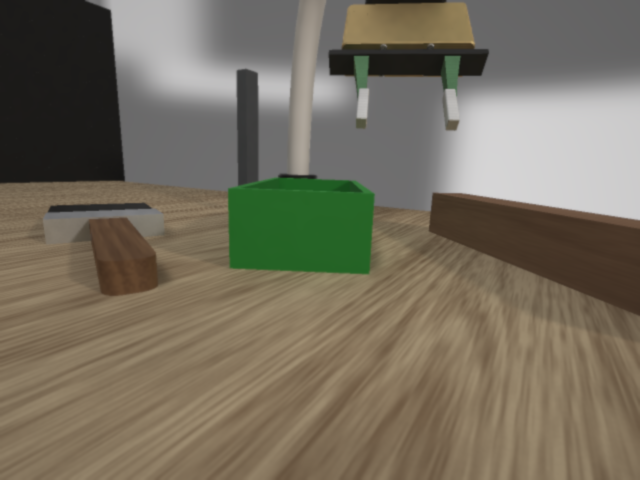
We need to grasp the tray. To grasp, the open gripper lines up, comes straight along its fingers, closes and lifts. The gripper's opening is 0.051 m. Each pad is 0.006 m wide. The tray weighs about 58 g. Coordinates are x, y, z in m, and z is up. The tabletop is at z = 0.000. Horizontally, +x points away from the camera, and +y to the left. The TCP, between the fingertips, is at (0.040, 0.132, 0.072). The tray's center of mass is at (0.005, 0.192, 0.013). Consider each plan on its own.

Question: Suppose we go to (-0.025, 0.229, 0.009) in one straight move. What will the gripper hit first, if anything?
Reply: The tray

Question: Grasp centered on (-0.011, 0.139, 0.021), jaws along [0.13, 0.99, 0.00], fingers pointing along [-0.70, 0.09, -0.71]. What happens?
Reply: A finger hits the tray on the way in.

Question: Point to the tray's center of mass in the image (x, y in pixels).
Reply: (308, 220)

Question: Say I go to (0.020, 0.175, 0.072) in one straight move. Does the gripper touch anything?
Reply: No.

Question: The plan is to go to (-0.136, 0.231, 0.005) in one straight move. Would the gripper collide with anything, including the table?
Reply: Yes

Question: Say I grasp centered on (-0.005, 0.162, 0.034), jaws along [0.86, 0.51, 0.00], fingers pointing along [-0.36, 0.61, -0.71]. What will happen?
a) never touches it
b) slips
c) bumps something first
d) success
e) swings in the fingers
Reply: b

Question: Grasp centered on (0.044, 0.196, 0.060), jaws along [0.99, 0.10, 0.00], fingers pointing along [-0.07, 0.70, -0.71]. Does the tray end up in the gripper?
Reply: No.

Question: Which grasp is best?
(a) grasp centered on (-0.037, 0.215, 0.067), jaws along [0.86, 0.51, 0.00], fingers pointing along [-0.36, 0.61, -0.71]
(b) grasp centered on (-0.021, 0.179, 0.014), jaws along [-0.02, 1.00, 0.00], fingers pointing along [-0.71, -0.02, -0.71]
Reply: (b)

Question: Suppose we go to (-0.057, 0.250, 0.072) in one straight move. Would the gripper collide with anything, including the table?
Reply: No.

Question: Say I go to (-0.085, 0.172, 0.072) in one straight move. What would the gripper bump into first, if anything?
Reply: Nothing
